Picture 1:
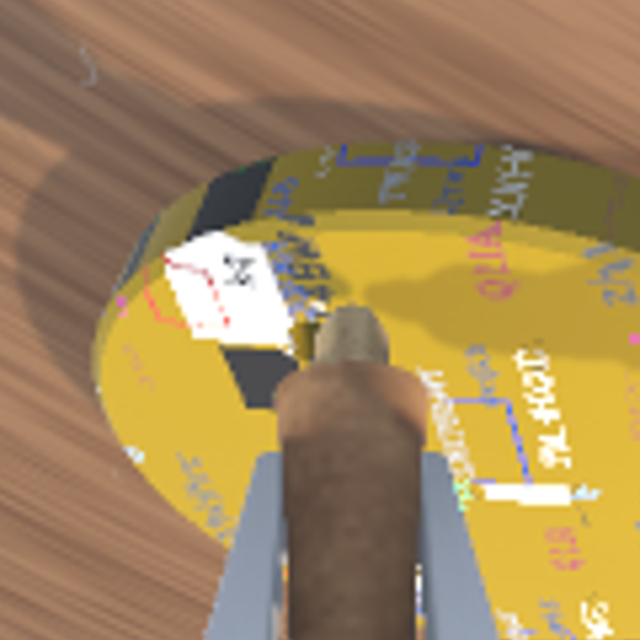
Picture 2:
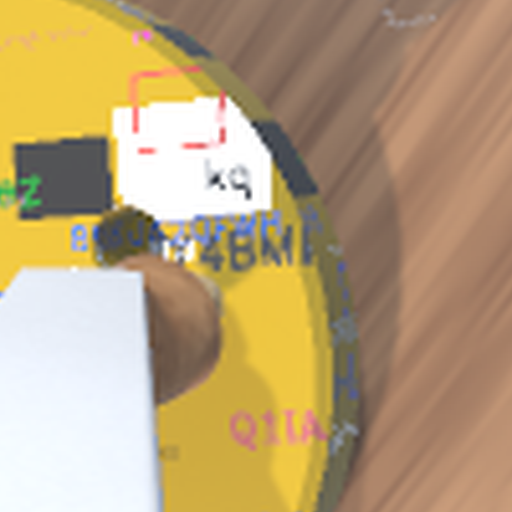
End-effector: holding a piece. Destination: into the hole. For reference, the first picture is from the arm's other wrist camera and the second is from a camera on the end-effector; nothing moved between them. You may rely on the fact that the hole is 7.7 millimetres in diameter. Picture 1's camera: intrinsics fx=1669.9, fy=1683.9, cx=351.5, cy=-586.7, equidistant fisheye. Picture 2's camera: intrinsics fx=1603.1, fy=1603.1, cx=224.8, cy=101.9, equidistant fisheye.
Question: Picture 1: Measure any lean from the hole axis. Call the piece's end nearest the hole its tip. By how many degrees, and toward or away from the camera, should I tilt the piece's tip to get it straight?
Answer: 4 degrees, away from the camera.
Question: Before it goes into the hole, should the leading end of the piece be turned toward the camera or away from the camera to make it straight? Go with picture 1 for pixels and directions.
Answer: away
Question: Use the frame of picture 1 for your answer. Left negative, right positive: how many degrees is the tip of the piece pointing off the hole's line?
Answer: -15°
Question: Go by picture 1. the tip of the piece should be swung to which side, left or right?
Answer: right
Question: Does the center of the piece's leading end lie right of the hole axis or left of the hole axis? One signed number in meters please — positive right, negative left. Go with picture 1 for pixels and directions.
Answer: 0.0018
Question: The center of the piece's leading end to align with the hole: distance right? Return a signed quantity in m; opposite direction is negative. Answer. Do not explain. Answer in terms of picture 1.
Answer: -0.0018
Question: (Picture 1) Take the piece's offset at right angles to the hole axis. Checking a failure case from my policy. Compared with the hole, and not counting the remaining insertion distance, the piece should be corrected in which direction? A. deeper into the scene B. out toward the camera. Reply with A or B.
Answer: A
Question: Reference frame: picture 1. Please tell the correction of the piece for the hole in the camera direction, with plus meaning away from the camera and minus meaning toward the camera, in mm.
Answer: +10.3 mm
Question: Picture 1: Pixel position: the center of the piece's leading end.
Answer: [352, 315]
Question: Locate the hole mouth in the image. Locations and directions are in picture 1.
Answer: [321, 347]
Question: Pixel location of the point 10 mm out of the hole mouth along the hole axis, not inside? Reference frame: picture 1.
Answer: [294, 429]
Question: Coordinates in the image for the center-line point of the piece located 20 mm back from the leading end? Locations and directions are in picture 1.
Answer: [352, 510]
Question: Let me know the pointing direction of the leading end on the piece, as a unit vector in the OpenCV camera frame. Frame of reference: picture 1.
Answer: [0.00, -0.48, 0.87]
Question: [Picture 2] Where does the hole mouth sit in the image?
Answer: [127, 243]
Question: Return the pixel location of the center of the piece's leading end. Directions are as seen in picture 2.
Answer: [204, 297]
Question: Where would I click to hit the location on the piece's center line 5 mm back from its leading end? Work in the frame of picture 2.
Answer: [177, 313]
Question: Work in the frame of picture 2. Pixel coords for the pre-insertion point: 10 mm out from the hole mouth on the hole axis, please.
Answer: [81, 249]
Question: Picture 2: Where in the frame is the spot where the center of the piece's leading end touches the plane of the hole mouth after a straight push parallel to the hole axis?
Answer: [214, 294]
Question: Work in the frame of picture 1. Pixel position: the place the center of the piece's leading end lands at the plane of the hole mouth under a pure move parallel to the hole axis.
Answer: [358, 295]
